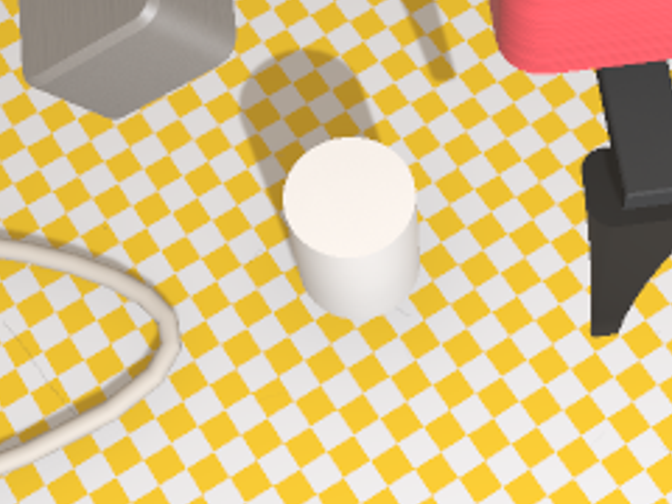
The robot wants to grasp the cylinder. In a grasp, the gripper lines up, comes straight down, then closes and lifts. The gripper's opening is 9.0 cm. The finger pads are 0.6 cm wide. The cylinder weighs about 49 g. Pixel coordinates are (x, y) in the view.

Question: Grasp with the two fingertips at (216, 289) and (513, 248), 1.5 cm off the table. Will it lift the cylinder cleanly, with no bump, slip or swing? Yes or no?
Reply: Yes
